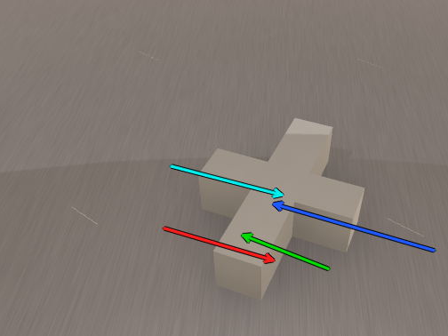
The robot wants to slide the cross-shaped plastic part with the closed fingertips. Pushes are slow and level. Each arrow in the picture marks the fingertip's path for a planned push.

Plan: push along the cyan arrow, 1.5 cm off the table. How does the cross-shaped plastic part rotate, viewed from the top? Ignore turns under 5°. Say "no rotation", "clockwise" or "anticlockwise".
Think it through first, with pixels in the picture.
The push goes from (171, 166) to (281, 194).
In the picture, it goes mostly right.
The center of mass is at (279, 198). Projected to the push's height, it's at (280, 194).
The push's line passes through the center of mass.
Pushing right, through the center of mass, slides it with almost no turn.
Answer: no rotation
